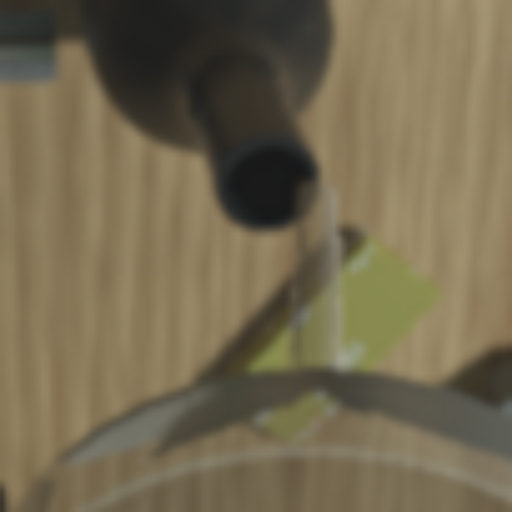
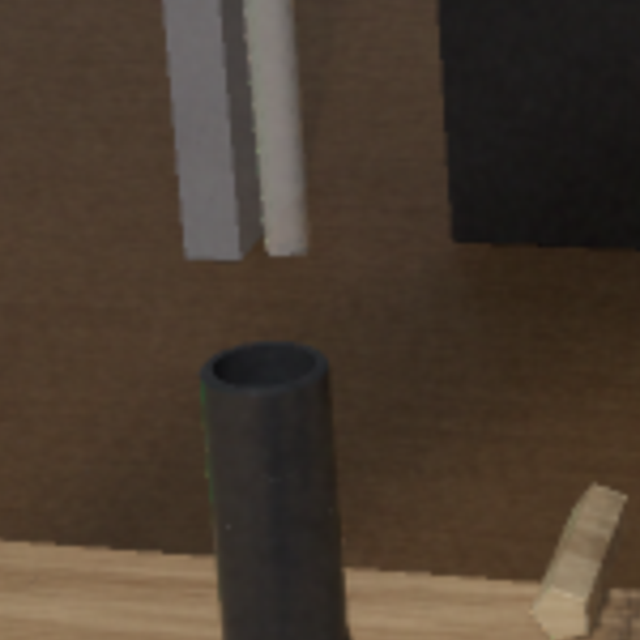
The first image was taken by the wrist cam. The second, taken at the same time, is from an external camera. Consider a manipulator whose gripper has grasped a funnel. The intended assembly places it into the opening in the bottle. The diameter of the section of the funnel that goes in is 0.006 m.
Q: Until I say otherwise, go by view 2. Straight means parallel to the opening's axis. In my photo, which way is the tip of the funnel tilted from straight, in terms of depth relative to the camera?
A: Toward the camera

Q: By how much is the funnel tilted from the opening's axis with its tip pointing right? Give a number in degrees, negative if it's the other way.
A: 0

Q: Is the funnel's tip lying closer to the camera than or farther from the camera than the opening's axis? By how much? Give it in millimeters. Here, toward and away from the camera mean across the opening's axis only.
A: 5.0 mm closer

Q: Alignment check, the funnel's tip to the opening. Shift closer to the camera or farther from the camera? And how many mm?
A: 5.0 mm farther

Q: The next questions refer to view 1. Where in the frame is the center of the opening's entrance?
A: (268, 185)

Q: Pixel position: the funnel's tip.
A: (316, 197)

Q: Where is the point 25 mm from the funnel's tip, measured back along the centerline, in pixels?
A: (315, 302)

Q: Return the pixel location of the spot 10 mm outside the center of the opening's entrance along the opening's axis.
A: (280, 217)

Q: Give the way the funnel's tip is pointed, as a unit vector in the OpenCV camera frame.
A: [0.00, -0.49, 0.87]

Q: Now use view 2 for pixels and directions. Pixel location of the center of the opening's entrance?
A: (264, 365)

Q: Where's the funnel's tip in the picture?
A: (288, 251)

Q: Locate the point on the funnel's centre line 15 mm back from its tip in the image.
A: (277, 115)

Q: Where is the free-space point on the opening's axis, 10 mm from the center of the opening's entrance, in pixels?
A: (257, 282)

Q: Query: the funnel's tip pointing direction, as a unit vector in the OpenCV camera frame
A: [0.08, 0.99, 0.08]

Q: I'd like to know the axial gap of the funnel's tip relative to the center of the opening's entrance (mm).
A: 15.3

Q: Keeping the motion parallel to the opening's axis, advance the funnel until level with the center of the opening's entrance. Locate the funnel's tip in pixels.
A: (298, 380)

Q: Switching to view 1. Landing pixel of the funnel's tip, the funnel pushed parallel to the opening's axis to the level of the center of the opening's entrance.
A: (296, 149)
